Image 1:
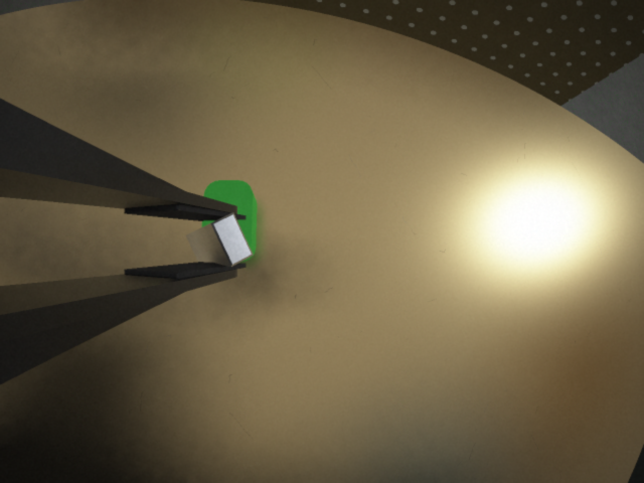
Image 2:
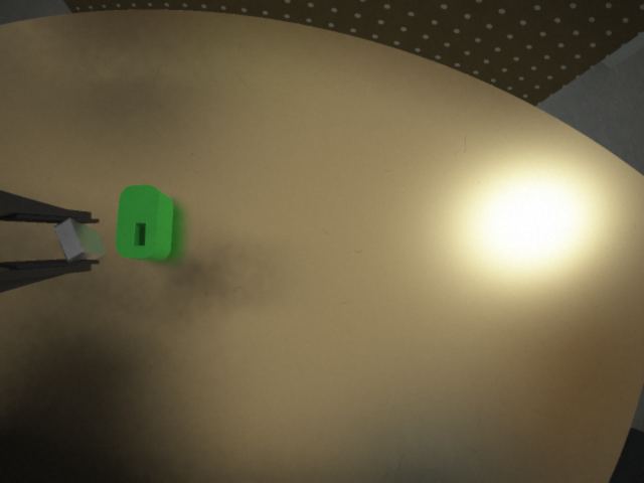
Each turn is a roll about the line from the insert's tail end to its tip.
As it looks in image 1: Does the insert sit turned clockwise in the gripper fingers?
no

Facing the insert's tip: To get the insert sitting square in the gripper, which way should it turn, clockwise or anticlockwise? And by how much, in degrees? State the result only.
anticlockwise, 26°

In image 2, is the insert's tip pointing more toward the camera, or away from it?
away

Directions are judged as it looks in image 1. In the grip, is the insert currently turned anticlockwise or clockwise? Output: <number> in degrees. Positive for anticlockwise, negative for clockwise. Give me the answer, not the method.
26
